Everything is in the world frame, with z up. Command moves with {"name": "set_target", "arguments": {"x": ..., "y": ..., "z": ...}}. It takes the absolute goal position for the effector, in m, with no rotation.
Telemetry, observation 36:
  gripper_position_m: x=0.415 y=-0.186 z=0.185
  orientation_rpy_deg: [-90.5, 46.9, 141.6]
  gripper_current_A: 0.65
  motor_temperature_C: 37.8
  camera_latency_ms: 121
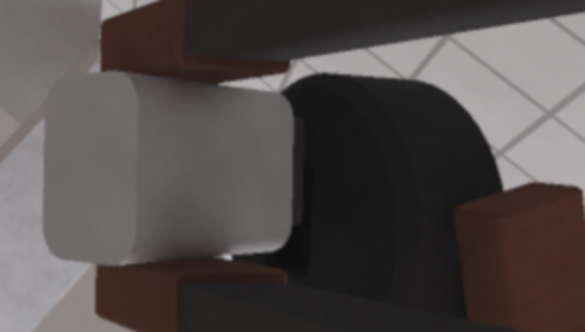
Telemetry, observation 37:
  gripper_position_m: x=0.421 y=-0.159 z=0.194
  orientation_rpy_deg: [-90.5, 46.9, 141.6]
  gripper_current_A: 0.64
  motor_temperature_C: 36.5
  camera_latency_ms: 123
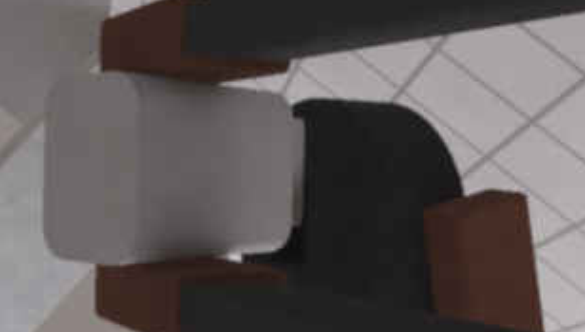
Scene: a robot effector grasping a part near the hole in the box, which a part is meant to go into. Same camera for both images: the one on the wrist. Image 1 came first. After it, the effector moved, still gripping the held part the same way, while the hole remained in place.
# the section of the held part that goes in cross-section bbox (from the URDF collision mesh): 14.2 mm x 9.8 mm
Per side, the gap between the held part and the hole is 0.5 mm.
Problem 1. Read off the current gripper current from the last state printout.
0.64 A

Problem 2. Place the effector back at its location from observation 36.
{"name": "set_target", "arguments": {"x": 0.415, "y": -0.186, "z": 0.185}}
